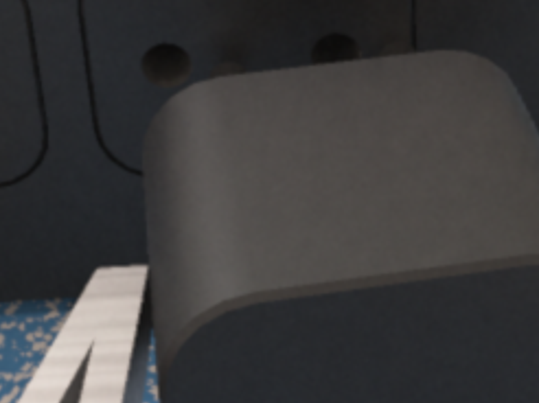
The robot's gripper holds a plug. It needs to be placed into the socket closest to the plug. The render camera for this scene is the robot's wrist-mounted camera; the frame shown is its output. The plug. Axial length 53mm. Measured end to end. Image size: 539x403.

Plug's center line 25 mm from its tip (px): (346, 189)
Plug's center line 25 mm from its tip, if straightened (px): (320, 189)

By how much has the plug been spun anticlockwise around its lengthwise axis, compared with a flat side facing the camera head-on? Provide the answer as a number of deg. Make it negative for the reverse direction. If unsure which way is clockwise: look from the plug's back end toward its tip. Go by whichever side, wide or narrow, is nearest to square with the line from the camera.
-10
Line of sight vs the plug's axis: 30°

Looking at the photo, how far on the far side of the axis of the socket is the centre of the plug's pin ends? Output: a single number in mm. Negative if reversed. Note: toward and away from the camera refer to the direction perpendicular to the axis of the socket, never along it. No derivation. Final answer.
0.3
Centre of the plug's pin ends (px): (312, 66)

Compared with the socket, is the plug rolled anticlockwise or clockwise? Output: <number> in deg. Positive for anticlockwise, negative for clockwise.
1
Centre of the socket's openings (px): (251, 60)
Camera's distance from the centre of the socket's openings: 17.2 cm

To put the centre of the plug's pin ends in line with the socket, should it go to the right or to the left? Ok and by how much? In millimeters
6.8 mm left

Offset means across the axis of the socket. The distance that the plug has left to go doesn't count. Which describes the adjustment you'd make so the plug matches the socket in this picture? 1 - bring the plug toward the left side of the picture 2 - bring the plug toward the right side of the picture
1

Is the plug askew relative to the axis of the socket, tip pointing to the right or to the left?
Left
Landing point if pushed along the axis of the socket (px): (312, 61)
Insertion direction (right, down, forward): [-0.05, -0.45, 0.89]
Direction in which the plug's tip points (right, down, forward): [-0.16, -0.45, 0.88]
